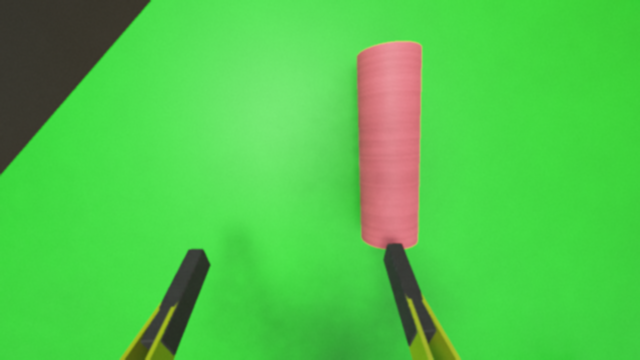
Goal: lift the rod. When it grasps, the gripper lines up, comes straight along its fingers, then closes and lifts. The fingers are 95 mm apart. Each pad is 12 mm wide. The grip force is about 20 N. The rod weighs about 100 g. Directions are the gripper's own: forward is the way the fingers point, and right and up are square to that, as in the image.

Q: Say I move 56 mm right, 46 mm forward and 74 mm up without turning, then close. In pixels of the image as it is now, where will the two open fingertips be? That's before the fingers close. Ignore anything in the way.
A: (310, 88) and (491, 86)

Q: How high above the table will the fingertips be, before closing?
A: 35 mm

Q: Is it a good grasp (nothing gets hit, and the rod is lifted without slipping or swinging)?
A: No

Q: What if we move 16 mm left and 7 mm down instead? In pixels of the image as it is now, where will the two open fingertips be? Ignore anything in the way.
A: (182, 265) and (354, 260)
